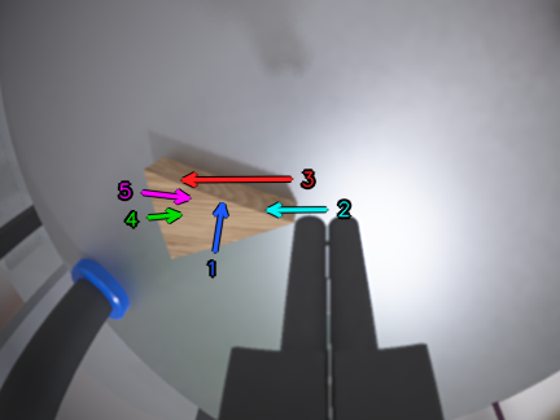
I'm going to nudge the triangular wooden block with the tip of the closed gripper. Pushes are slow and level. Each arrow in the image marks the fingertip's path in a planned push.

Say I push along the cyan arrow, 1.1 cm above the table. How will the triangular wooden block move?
It slides along with almost no turn.
